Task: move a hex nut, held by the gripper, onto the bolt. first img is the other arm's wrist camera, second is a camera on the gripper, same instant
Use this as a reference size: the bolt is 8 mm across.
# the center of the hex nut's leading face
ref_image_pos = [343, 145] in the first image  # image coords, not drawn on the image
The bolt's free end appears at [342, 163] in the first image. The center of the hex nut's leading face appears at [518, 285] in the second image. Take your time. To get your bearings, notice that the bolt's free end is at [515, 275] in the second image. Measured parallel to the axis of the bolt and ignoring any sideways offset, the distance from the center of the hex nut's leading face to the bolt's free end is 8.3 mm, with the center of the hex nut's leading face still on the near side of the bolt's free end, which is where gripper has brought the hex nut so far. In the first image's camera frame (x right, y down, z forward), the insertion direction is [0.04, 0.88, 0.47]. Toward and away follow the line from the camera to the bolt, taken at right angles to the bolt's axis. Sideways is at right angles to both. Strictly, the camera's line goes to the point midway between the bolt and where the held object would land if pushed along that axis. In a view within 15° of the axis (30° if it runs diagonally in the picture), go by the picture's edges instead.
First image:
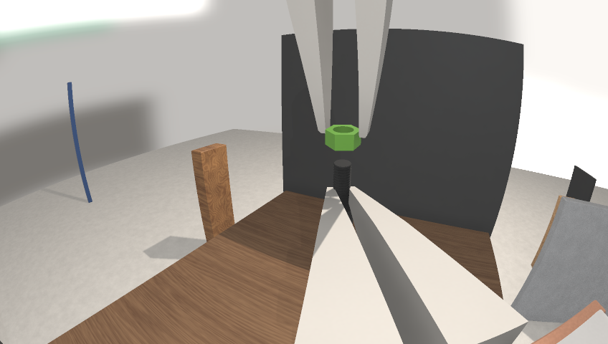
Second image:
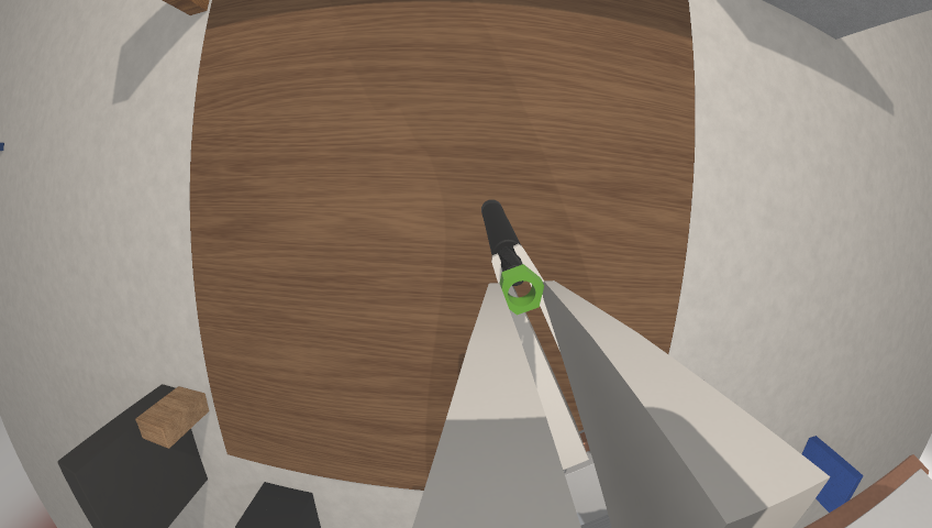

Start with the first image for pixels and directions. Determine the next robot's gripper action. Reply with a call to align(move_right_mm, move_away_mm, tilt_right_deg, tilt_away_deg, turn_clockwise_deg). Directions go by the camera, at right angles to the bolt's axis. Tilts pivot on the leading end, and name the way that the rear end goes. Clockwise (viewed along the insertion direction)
align(0.0, 0.0, 0, 0, 0)
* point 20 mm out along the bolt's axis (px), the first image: [343, 117]
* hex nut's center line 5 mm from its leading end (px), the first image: [343, 133]
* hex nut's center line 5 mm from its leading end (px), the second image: [521, 291]
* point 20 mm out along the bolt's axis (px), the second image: [524, 300]
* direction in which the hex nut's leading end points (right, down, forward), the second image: [-0.01, -0.33, 0.94]
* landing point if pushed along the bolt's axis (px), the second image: [515, 275]
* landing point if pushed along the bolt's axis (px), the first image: [342, 163]
